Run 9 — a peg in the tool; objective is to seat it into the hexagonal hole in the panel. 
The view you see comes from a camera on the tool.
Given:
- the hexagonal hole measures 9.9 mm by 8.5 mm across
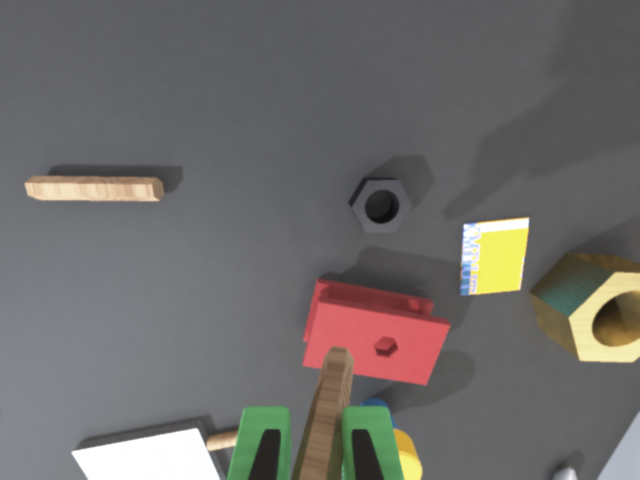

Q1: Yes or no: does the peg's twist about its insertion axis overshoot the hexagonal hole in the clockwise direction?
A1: No
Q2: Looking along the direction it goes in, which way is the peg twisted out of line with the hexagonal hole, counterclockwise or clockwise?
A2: It's twisted 12° counterclockwise out of line.
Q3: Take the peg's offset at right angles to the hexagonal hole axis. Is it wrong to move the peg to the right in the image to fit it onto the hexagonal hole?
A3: No
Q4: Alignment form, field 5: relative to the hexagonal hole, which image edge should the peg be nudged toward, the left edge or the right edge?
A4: Right edge
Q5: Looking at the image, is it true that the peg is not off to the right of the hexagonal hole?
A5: Yes
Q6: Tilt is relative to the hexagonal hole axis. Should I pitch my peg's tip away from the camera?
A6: No.
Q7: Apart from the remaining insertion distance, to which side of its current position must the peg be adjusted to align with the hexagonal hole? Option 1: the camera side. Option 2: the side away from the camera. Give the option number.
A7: 2
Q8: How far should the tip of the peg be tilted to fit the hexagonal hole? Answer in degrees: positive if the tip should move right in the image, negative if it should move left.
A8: -12°
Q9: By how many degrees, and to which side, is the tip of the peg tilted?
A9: 12° to the right
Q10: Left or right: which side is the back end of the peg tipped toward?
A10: Left
